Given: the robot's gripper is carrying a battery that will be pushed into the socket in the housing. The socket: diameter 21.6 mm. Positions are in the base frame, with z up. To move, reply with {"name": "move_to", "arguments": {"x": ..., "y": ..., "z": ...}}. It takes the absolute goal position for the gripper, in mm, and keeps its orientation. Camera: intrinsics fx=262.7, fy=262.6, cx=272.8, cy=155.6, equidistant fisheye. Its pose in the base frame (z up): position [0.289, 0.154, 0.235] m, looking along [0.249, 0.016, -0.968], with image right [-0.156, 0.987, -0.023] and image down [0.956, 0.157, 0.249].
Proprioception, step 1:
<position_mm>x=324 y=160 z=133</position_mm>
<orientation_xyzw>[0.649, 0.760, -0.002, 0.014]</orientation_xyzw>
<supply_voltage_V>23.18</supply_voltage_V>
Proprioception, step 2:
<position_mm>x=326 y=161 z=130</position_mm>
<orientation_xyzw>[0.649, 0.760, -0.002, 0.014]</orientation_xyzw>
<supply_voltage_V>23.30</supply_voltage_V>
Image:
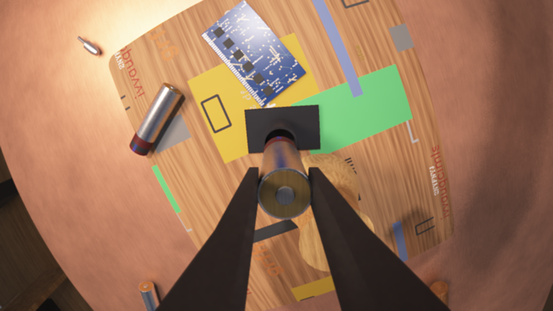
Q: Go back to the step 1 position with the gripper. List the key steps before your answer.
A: Now at x=326 y=161 z=130
Move by x=-2 y=-1 z=3
x: 326 - 2 = 324
y: 161 - 1 = 160
z: 130 + 3 = 133
Answer: {"name": "move_to", "arguments": {"x": 324, "y": 160, "z": 133}}
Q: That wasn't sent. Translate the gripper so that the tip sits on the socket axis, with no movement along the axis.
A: {"name": "move_to", "arguments": {"x": 324, "y": 161, "z": 130}}
